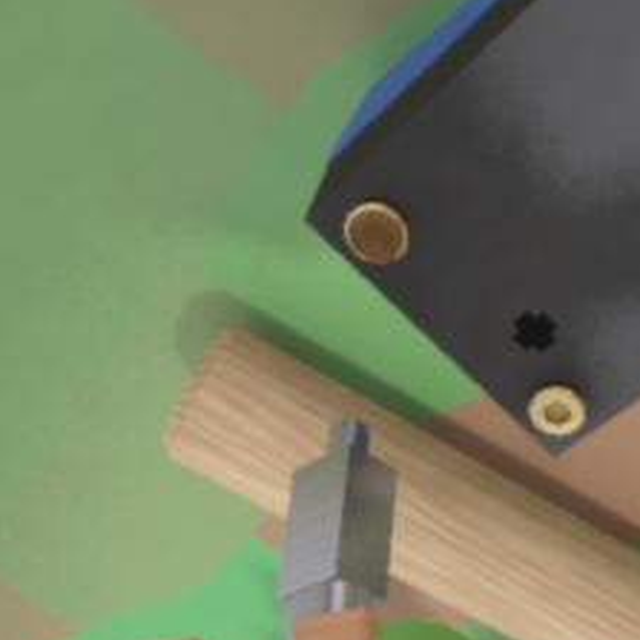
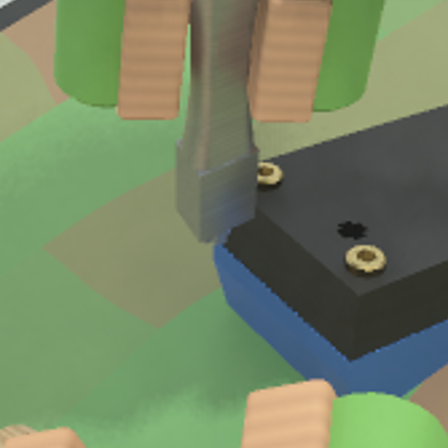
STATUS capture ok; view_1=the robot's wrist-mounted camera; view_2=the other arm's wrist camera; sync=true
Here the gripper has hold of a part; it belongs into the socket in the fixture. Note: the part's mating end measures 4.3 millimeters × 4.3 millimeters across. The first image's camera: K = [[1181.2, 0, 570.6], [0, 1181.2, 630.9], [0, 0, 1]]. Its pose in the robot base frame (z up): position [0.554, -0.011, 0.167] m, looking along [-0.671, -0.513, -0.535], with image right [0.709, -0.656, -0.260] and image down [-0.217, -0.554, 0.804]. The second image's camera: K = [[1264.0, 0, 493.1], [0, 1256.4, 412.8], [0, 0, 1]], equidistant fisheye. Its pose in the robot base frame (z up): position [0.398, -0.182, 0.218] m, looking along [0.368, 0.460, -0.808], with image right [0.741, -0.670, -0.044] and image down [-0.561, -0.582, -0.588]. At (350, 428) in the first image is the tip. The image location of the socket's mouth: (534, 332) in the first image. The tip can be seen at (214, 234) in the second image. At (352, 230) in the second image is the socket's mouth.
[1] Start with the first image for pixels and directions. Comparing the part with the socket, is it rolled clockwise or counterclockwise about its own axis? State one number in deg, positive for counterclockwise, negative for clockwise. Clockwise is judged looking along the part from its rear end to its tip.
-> -3

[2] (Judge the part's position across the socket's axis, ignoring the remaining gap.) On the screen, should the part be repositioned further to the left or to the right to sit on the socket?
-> It should be repositioned further to the right.

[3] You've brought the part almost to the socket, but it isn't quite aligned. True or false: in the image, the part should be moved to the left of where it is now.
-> False

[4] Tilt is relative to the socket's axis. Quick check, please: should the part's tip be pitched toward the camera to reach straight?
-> No

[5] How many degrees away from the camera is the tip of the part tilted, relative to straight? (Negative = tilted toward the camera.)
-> -19°

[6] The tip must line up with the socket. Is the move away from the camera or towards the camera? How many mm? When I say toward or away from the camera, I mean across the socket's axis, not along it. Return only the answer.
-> Towards, 15.8 mm

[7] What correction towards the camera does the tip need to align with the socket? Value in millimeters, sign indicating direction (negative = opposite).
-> 15.8

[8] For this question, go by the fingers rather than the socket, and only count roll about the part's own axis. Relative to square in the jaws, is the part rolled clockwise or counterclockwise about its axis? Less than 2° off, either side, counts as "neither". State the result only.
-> Counterclockwise
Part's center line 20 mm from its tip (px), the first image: (332, 584)
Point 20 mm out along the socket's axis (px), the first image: (521, 440)
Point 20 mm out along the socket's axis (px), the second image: (366, 125)
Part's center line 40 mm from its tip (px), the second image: (220, 58)
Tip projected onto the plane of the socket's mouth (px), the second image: (213, 255)
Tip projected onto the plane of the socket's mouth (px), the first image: (356, 409)

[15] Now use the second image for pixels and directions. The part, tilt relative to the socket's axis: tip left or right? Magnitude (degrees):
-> Left, 1°

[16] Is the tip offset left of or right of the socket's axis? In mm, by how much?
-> Left, 21.6 mm
